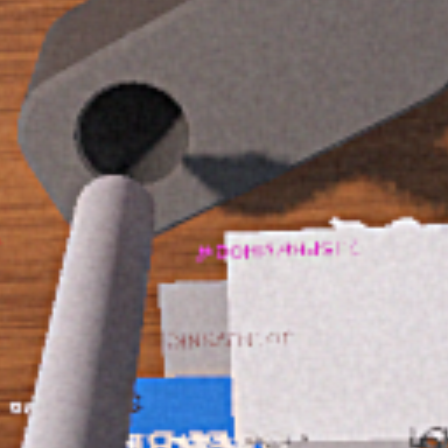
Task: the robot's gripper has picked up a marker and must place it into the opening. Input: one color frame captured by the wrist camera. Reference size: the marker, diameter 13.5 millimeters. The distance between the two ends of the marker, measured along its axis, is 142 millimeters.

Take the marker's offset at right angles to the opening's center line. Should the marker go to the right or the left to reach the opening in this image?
The right
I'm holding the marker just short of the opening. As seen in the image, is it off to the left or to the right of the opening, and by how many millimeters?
To the left, 1.0 mm
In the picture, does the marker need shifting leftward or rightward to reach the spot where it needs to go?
It needs shifting rightward.
